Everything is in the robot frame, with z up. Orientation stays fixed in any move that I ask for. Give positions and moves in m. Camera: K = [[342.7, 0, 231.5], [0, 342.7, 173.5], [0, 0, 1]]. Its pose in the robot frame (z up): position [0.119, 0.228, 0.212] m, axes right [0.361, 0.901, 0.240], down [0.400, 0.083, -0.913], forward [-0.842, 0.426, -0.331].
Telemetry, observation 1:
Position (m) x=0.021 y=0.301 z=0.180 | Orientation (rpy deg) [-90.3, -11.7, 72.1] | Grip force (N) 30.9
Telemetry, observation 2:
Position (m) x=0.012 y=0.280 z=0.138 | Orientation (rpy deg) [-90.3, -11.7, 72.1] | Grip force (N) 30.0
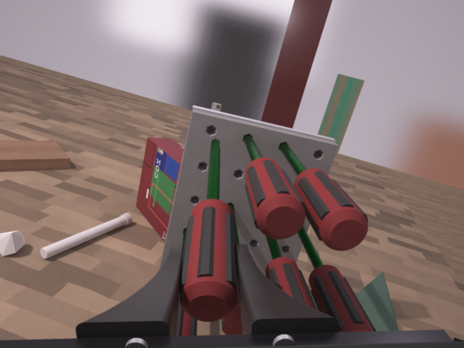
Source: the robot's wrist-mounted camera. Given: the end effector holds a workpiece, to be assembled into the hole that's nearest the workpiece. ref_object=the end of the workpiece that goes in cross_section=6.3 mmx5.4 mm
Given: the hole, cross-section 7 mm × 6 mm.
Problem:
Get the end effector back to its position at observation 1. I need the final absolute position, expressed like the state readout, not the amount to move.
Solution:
x=0.021 y=0.301 z=0.180
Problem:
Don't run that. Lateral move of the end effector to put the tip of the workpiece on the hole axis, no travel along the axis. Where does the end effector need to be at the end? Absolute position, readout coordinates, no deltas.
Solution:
x=0.011 y=0.277 z=0.141
